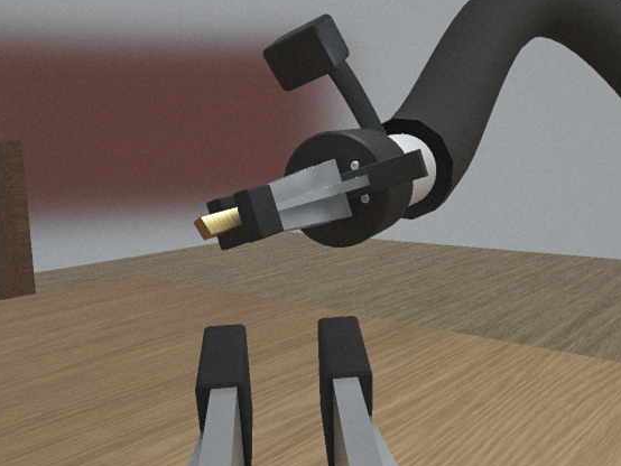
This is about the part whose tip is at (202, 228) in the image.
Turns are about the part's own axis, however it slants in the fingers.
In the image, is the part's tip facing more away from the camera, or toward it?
toward

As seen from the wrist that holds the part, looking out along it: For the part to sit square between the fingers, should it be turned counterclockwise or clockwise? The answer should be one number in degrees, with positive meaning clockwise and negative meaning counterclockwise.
-17
